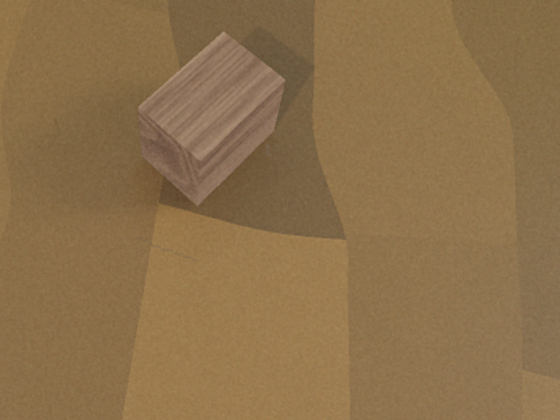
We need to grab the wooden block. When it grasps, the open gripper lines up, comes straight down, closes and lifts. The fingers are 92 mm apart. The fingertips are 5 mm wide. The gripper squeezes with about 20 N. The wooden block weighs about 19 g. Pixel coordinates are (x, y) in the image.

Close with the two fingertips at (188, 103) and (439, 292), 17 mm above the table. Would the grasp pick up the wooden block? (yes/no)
no
